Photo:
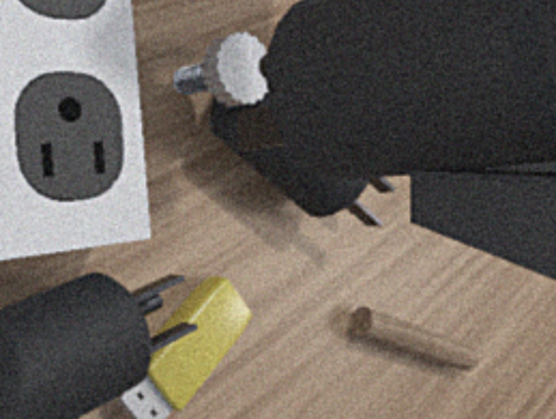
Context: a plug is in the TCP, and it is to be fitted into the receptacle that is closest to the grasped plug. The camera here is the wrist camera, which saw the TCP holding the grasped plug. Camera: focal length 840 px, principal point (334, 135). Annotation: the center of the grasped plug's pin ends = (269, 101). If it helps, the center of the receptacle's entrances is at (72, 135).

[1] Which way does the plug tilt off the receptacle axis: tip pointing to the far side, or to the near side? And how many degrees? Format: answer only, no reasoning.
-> Far side, 6°
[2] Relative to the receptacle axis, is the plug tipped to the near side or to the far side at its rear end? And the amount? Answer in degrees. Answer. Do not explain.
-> Near side, 6°
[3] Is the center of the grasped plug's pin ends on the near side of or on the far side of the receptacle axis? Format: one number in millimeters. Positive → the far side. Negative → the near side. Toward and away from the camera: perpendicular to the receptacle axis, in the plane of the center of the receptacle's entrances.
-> -0.2
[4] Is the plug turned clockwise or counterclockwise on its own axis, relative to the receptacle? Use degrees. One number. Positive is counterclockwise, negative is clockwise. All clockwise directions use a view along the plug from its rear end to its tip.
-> -2
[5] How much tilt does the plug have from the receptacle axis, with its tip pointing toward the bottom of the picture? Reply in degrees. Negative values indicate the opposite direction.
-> +1
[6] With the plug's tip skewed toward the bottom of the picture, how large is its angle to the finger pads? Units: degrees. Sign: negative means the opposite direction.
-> +6
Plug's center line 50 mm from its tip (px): (508, 49)
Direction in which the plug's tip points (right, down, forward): [-0.66, 0.10, 0.75]
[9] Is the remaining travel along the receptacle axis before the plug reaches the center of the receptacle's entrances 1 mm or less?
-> No
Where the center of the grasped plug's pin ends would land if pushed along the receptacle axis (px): (71, 137)
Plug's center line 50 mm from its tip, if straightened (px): (530, 54)
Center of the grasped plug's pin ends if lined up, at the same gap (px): (270, 99)
